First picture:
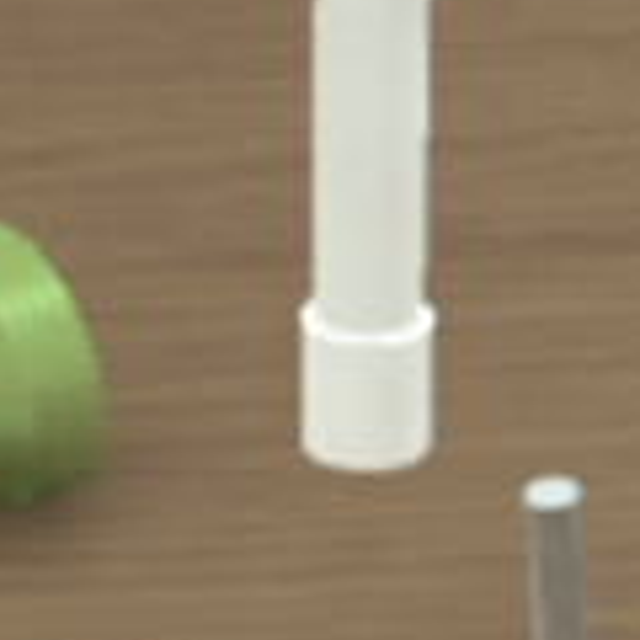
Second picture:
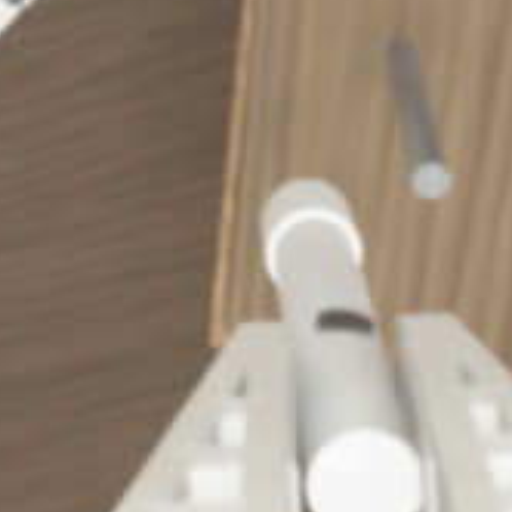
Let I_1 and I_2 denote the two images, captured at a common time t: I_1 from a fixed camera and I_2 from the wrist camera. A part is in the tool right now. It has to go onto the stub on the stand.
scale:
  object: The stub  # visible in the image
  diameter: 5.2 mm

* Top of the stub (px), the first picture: x=552, y=492
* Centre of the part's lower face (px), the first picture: x=365, y=445
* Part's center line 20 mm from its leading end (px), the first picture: x=368, y=253
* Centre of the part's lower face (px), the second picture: x=306, y=221
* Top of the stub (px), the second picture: x=431, y=181
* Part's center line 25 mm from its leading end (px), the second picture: x=321, y=288
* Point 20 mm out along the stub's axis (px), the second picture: x=447, y=247
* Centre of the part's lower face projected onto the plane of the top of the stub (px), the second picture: x=305, y=203
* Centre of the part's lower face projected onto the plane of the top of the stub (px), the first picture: x=370, y=494

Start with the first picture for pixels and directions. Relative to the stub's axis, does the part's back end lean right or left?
Right

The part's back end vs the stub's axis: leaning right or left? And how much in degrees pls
Right, 5 degrees

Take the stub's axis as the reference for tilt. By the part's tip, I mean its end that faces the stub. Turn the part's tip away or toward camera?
away

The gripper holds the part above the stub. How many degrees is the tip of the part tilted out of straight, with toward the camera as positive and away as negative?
+6°
